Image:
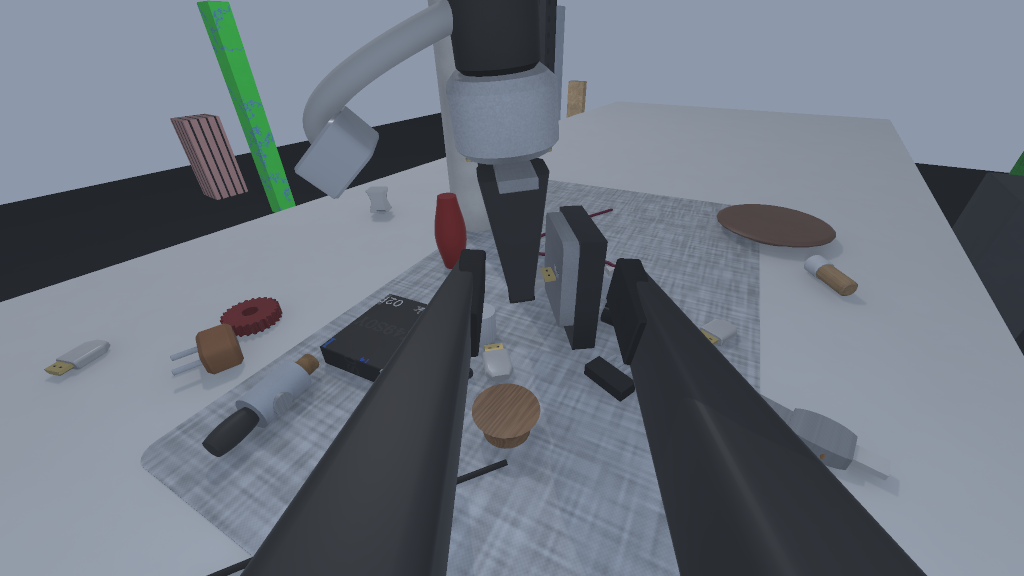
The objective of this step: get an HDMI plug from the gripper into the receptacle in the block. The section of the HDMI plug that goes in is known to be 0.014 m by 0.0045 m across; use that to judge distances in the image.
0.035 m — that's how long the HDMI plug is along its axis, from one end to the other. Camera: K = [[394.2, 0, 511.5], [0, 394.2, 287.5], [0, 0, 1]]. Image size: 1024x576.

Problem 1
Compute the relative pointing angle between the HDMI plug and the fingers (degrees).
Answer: 89.8

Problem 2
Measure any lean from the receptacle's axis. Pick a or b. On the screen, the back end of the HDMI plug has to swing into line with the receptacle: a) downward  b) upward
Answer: b

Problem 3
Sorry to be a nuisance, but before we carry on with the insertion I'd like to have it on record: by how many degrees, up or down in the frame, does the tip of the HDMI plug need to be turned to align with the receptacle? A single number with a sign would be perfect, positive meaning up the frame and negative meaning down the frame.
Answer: -6.1°

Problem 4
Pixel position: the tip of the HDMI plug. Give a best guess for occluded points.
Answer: (553, 274)

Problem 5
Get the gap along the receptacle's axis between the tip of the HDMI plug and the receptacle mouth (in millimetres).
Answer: 2.0

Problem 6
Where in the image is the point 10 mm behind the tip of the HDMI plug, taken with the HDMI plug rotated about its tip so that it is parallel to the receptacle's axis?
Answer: (540, 275)

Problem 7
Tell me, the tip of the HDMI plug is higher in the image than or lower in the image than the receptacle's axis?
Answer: Lower

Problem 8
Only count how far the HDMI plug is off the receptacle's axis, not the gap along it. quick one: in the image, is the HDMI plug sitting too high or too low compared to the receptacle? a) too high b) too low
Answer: b

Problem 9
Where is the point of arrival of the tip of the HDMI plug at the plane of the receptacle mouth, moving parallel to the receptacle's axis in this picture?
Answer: (556, 274)

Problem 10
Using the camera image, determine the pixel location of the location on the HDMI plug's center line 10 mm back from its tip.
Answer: (540, 276)

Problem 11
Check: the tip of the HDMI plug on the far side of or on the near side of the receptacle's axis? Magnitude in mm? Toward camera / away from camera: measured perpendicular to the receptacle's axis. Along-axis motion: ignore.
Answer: Hard to tell from this view: probably between 7.0 mm to the near side and 9.0 mm to the far side. A closer look or another angle would help.
